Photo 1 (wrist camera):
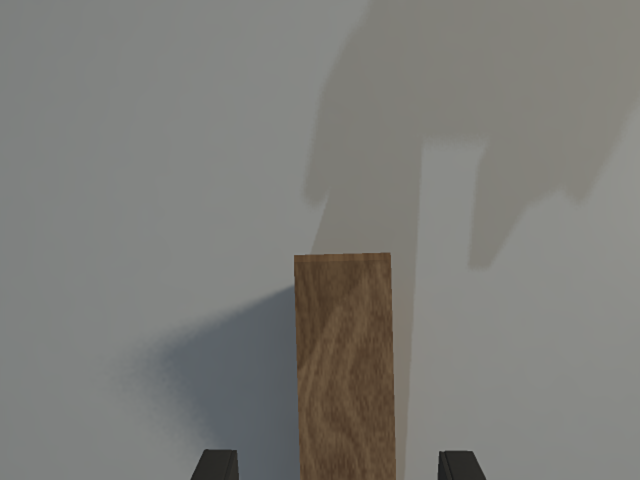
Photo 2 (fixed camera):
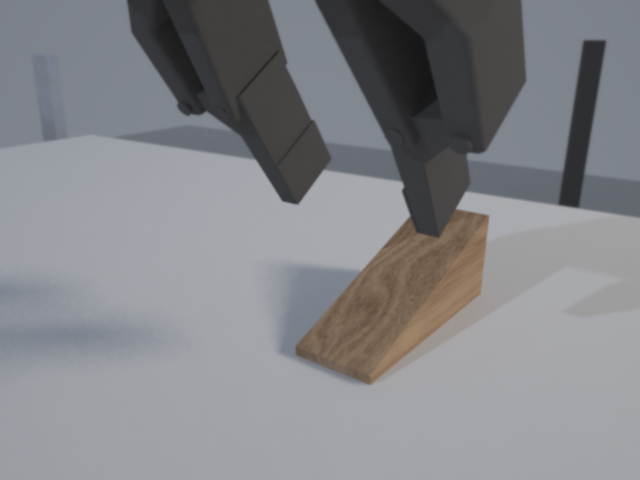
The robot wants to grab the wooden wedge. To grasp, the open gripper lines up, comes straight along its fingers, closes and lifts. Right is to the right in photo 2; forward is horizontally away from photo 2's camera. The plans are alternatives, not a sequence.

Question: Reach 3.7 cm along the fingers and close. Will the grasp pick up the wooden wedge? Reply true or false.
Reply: true

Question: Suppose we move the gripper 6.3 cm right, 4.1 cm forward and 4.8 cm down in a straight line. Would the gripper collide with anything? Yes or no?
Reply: Yes

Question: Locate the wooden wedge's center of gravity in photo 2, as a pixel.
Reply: [415, 282]

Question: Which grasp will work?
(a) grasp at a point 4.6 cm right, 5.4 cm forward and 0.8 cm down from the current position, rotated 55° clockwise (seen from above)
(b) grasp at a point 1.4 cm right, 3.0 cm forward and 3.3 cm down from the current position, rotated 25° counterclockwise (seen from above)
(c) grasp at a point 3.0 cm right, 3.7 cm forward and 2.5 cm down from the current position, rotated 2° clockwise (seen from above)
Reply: (c)

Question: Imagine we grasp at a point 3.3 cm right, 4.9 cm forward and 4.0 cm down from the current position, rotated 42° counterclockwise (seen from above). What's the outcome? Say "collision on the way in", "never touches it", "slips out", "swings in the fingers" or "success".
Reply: collision on the way in

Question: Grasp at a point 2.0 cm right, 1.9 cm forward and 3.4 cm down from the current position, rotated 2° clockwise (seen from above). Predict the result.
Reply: It's held firmly, and lifts cleanly.

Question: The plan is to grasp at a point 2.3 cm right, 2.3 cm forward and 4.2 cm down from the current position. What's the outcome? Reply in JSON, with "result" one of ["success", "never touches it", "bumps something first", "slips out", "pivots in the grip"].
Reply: {"result": "bumps something first"}
